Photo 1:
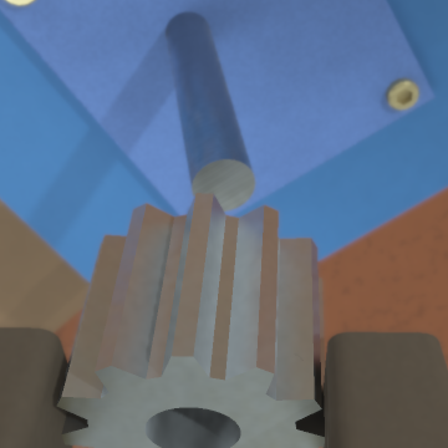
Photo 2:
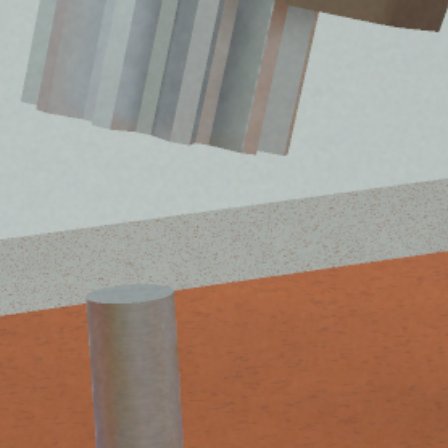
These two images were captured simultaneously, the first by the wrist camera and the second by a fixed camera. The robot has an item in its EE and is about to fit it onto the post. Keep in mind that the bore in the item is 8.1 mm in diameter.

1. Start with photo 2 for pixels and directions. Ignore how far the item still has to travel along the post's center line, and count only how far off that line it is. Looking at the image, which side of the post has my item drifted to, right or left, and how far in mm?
Right, 3 mm
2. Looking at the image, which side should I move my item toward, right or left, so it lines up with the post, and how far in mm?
Left, 3 mm
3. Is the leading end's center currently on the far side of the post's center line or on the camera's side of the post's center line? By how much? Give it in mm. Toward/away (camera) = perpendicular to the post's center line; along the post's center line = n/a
Camera's side, 1 mm
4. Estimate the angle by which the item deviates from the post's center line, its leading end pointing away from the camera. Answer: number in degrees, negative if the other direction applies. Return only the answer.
-3
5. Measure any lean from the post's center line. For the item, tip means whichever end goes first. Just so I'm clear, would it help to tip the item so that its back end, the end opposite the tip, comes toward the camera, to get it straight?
Yes
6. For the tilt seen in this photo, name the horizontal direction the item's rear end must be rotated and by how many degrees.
Left, 15°
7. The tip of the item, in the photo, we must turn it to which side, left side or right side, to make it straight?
right
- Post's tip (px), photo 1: (223, 186)
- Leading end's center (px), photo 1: (211, 271)
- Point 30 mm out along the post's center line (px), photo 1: (271, 391)
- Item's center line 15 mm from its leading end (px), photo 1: (195, 411)
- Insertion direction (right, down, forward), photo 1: [-0.22, -0.49, 0.84]
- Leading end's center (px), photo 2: (154, 126)
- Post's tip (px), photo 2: (129, 293)
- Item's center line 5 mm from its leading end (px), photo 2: (166, 67)
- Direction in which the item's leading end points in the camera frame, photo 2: [-0.19, 0.95, 0.27]
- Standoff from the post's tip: 14 mm
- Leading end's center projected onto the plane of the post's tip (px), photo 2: (164, 294)
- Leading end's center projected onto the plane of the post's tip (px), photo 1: (196, 189)
